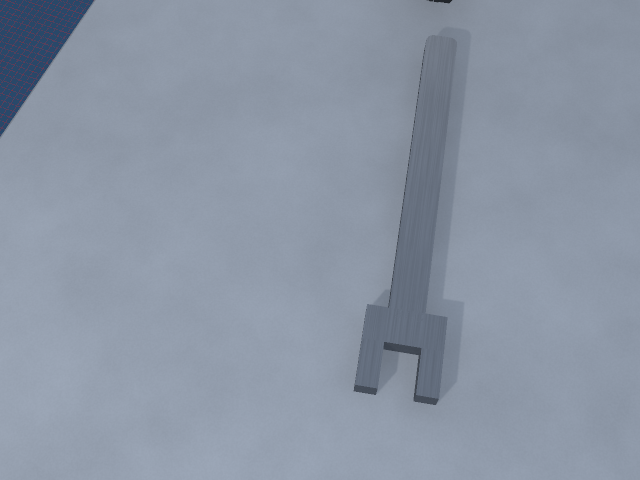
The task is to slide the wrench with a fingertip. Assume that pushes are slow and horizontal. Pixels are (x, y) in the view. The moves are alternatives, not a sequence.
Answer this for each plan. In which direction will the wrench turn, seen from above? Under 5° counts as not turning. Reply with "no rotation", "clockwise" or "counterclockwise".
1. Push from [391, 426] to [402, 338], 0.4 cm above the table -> no rotation
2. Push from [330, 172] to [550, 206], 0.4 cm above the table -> clockwise
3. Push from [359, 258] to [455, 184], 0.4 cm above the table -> no rotation
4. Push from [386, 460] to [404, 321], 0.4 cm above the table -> no rotation
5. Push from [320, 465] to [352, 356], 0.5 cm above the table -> no rotation
